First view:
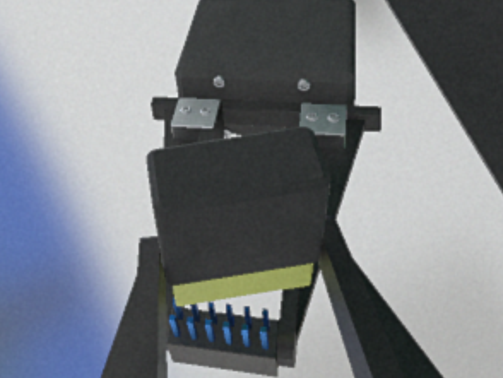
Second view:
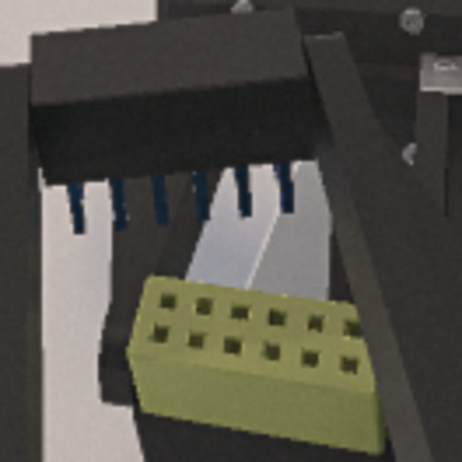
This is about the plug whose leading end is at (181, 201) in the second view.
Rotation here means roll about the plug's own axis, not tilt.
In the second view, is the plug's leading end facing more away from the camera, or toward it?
Away
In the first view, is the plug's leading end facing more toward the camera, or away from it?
Toward
